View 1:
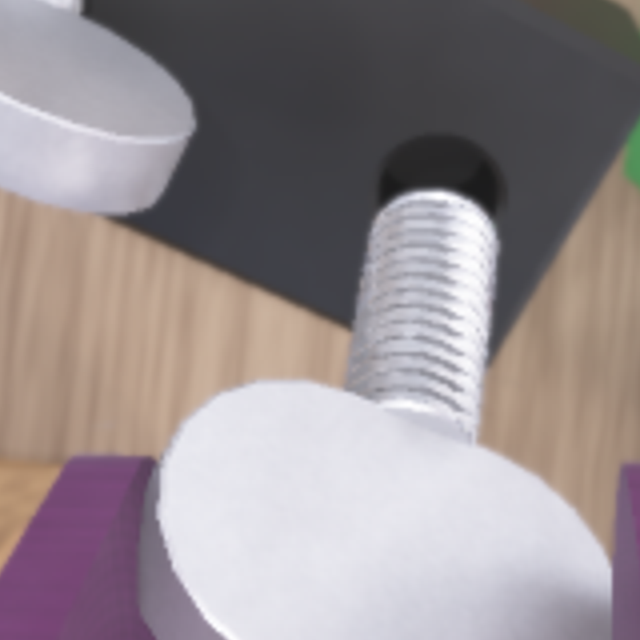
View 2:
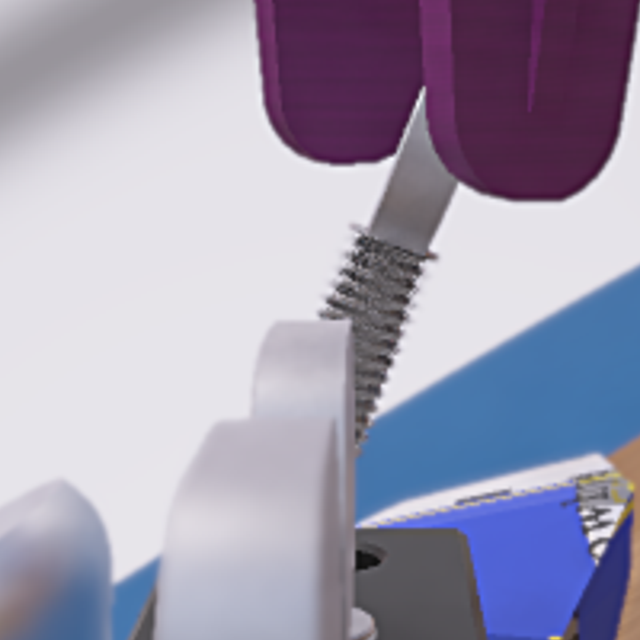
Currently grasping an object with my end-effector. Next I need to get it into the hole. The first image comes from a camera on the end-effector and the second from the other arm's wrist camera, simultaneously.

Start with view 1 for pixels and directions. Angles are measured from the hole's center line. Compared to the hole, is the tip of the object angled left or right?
Right.

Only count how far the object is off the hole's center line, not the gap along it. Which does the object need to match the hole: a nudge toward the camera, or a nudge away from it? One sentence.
It needs a nudge away from the camera.

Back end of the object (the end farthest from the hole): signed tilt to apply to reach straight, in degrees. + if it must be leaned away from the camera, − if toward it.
-19.4°

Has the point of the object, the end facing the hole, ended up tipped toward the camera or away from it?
Toward the camera
